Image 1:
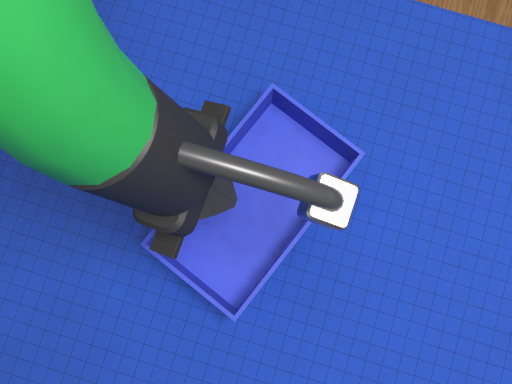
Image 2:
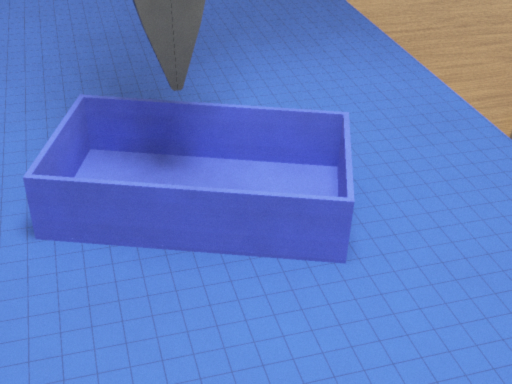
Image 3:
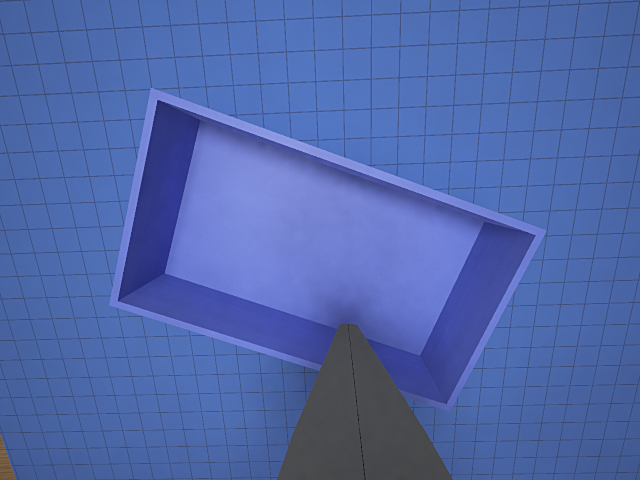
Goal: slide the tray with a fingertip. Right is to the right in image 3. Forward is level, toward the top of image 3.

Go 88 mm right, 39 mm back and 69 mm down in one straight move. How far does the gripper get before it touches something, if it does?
About 85 mm
